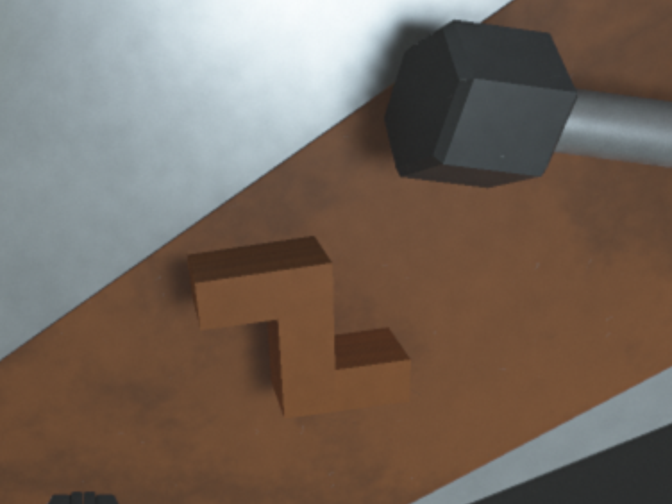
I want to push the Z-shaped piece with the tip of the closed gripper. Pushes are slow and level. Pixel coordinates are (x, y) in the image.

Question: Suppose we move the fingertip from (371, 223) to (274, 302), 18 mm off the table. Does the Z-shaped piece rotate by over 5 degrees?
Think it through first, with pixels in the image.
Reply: In the image, it goes mostly left.
The center of mass is at (299, 328). Projected to the push's height, it's at (302, 335).
The push's line passes above the center of mass.
Pushing left, above the center of mass, turns it counterclockwise.
Answer: Yes
